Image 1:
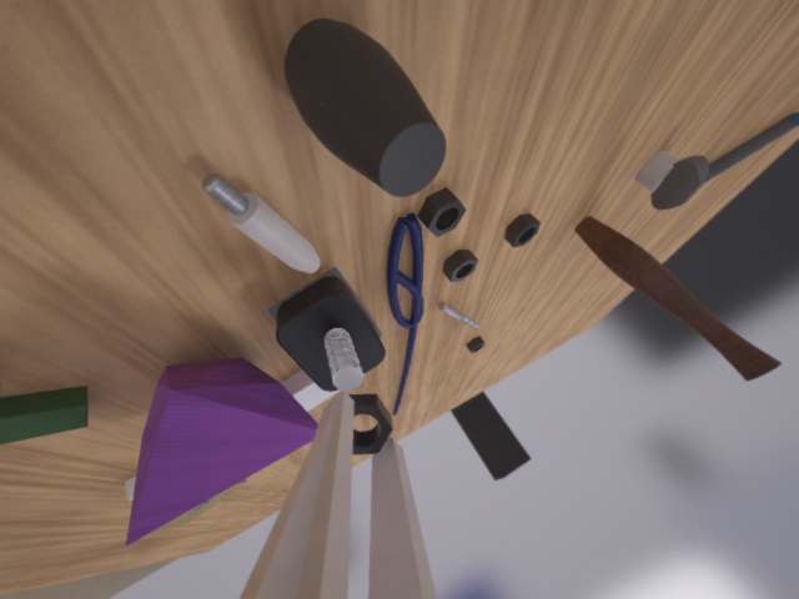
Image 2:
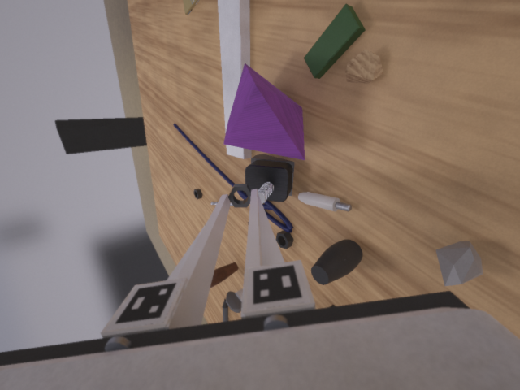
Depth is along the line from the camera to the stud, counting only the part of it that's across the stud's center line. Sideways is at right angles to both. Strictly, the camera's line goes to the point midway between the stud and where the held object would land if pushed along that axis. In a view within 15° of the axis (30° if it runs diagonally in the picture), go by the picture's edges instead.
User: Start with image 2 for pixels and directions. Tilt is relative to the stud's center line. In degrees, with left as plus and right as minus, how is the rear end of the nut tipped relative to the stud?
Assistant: -12°
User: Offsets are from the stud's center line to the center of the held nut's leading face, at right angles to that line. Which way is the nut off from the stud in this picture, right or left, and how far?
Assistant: Left, 12.7 mm
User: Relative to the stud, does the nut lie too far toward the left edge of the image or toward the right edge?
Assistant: It lies too far toward the left edge.
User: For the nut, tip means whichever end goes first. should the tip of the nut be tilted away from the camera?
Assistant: no
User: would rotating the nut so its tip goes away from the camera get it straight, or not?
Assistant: no
